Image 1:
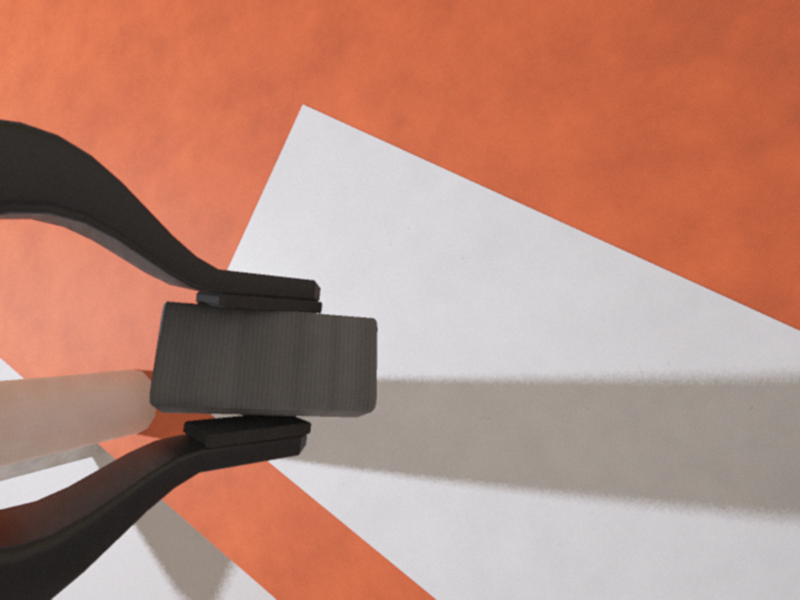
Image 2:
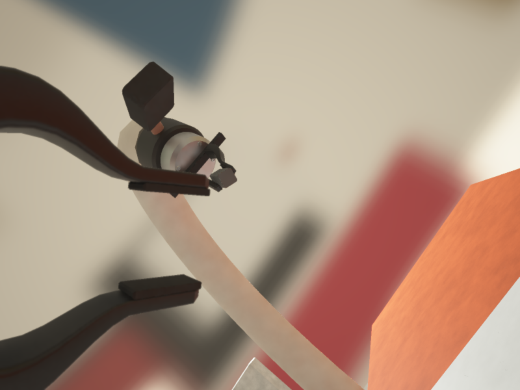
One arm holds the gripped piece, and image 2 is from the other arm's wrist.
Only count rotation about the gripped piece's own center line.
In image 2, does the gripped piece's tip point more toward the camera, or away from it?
toward

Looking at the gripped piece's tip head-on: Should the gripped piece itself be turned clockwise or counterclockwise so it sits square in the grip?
counterclockwise
